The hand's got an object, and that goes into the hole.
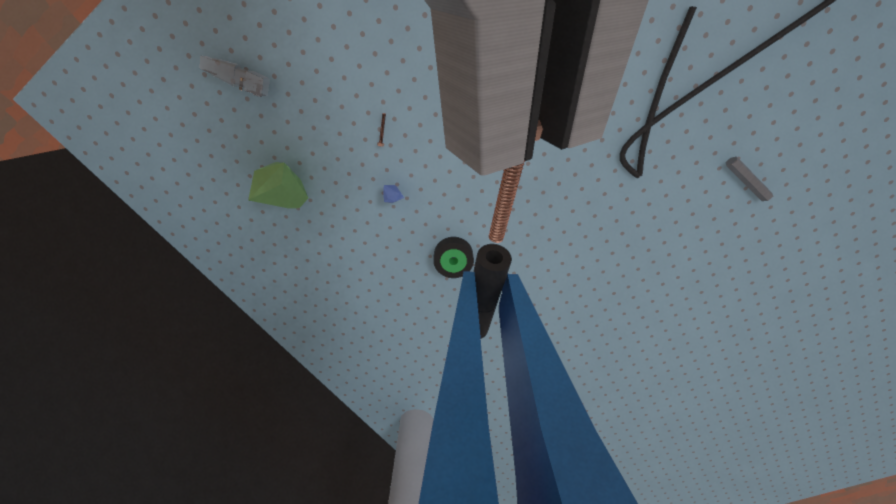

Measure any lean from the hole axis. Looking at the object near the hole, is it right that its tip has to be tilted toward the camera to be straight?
No
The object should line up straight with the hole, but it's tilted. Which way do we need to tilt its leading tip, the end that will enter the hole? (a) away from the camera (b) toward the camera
a
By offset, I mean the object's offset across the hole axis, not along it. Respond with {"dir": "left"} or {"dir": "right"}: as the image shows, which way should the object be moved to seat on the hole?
{"dir": "right"}
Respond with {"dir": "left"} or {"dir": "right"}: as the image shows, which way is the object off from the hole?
{"dir": "left"}
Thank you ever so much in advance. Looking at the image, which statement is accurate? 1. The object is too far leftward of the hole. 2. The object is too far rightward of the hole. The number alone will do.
1
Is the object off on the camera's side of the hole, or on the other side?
the other side
